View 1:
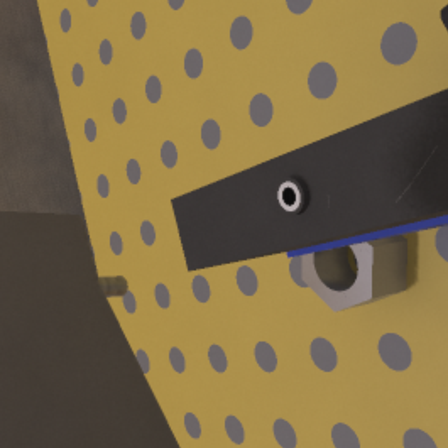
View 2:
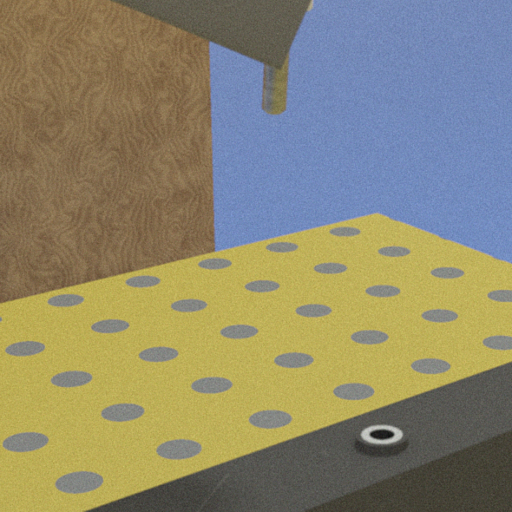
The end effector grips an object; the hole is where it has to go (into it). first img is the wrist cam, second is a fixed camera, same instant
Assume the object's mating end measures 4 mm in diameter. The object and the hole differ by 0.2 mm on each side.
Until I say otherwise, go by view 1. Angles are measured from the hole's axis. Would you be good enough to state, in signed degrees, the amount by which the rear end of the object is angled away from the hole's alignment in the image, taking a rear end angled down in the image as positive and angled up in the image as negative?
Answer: -8°

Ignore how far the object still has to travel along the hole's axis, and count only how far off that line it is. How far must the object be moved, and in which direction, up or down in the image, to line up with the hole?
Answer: 12.4 mm up

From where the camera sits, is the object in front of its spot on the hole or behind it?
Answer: in front

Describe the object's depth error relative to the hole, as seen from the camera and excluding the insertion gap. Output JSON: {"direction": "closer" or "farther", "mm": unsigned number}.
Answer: {"direction": "closer", "mm": 13.0}

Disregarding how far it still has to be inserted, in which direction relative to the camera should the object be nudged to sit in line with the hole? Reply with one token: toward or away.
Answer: away
